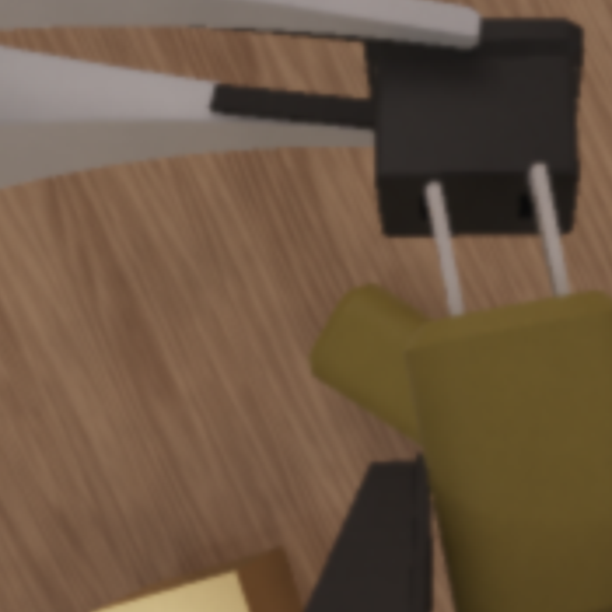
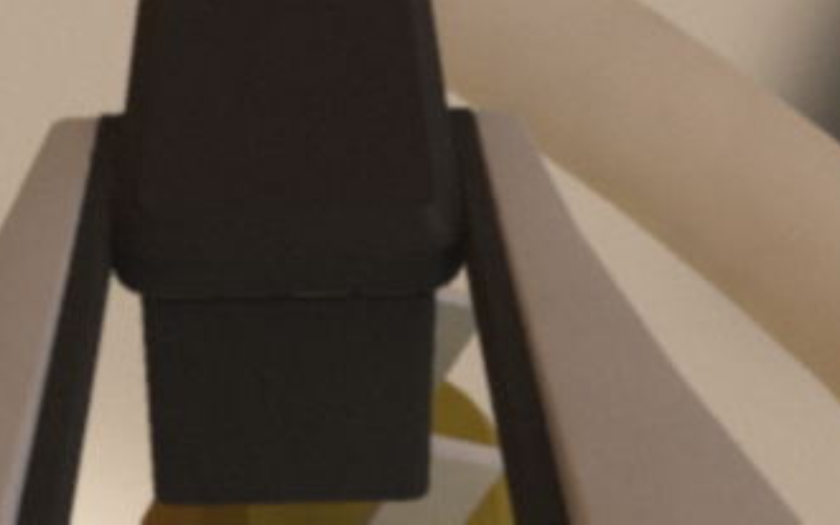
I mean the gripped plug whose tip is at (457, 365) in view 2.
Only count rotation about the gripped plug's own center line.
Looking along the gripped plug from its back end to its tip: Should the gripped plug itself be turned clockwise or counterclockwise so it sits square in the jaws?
counterclockwise
